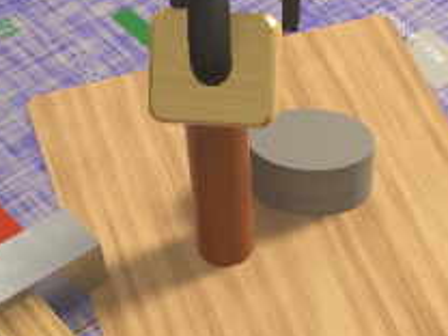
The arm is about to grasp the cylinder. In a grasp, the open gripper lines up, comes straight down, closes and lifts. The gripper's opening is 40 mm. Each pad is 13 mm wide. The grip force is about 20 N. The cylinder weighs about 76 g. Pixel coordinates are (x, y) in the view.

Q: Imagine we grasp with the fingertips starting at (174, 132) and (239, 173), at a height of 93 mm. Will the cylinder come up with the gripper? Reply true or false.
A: false
